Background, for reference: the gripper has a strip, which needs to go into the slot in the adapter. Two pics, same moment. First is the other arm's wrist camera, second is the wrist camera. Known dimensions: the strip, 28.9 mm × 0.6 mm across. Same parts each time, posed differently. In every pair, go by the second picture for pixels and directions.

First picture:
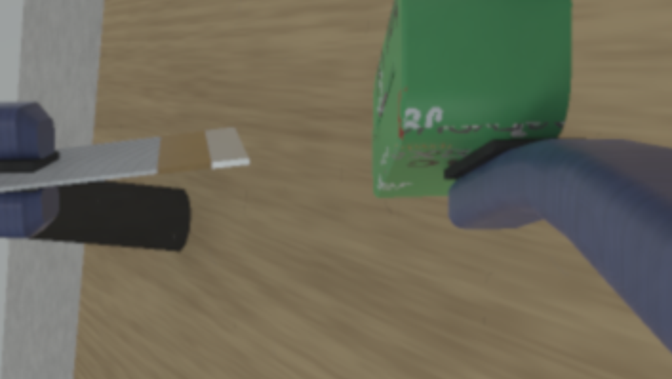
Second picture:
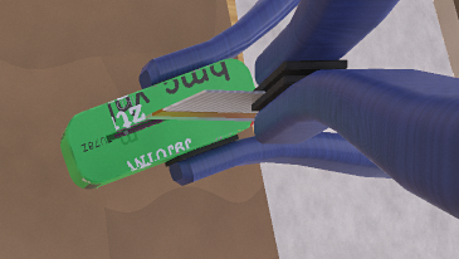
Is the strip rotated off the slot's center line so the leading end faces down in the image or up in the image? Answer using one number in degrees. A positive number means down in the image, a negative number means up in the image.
-3

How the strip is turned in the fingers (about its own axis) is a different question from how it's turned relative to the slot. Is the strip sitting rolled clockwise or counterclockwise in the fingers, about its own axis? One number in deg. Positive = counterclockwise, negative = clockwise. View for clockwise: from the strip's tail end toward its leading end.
1

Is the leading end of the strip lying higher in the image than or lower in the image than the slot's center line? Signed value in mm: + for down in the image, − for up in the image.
3.8

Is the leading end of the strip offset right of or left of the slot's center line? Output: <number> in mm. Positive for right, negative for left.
5.6
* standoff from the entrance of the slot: 17.3 mm

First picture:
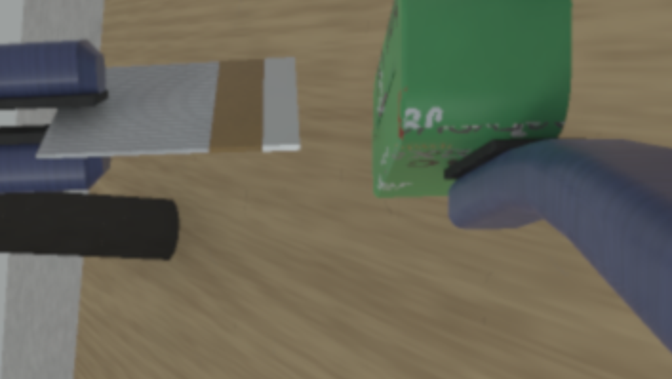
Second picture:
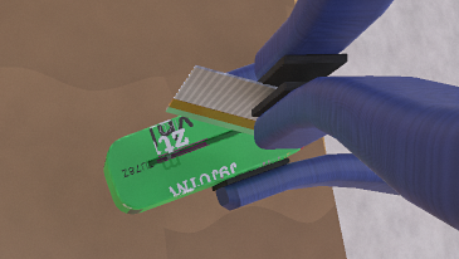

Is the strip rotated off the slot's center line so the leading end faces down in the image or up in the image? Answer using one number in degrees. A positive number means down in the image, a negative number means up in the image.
1

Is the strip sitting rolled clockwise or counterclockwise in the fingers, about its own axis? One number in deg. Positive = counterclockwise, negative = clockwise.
-16

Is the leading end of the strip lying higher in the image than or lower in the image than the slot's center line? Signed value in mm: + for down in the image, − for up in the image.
-0.8

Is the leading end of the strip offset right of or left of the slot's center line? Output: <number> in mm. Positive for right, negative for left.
2.4
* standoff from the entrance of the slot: 10.6 mm

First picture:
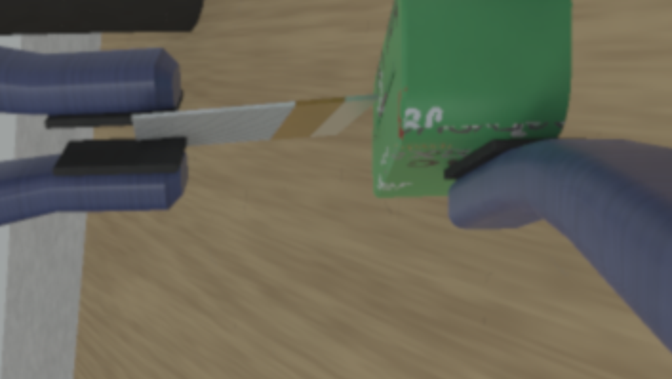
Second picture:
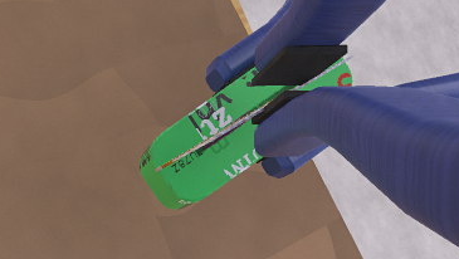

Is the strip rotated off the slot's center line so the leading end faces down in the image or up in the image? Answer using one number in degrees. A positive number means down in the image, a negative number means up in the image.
1

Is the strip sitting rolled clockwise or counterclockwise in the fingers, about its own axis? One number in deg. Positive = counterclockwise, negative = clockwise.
30

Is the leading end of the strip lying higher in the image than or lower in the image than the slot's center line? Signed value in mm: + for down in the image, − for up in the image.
6.1

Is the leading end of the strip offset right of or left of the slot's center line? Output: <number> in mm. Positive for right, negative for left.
-9.9
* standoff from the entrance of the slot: 3.0 mm
